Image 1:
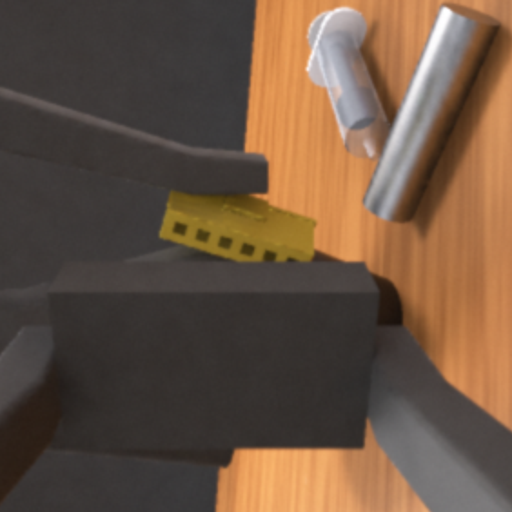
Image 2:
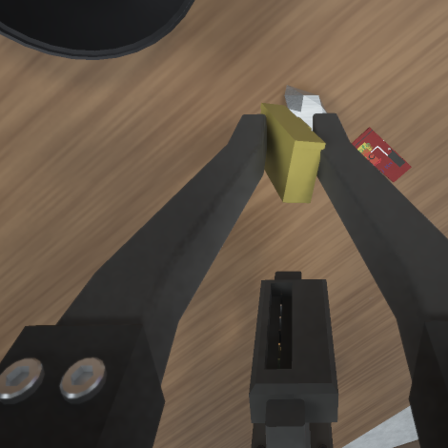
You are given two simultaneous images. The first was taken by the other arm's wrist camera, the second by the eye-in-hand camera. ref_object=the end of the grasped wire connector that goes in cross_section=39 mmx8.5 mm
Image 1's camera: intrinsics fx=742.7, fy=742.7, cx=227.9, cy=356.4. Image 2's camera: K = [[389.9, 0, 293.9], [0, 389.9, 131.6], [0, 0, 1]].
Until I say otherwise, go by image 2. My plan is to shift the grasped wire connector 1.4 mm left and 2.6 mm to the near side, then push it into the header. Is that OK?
Not yet. Swing the grasped wire connector's back end 12 degrees left and 5 degrees to the near side, pivoting on its leading end. Twist it 17 degrees clockwise, as seen from its back end. Then make that move, and slide it straight in.
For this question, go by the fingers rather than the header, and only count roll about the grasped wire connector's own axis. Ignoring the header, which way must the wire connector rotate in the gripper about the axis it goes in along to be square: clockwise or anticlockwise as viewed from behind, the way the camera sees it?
clockwise
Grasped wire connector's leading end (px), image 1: [236, 246]
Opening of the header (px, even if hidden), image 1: [224, 358]
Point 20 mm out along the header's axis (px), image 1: [225, 315]
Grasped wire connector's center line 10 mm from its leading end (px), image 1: [239, 227]
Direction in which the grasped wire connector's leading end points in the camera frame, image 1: [-0.09, 0.62, -0.78]
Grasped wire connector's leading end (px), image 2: [278, 175]
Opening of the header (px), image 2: [280, 320]
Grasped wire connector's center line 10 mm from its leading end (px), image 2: [284, 146]
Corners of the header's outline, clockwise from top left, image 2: [270, 282], [292, 282], [291, 368], [264, 369]
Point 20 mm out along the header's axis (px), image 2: [278, 279]
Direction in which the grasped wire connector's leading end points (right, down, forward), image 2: [-0.18, 0.94, 0.27]
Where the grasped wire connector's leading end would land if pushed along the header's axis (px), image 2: [283, 314]
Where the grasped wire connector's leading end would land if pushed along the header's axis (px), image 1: [239, 353]
